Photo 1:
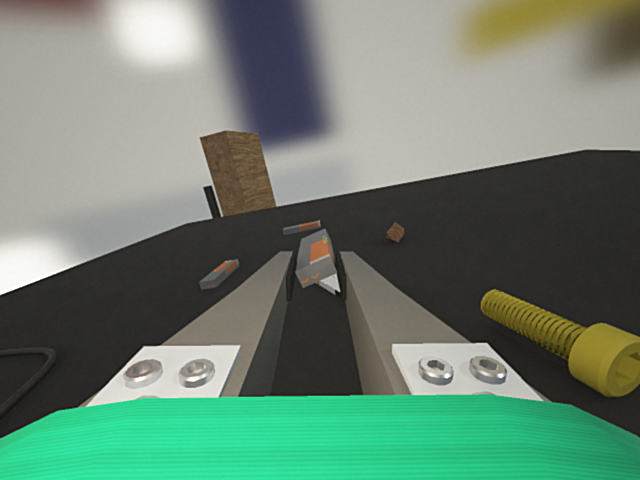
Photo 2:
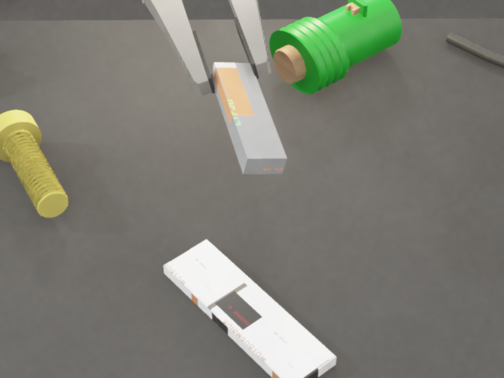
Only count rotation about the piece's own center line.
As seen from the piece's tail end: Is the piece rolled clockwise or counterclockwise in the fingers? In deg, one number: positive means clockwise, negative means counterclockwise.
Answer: -24.5
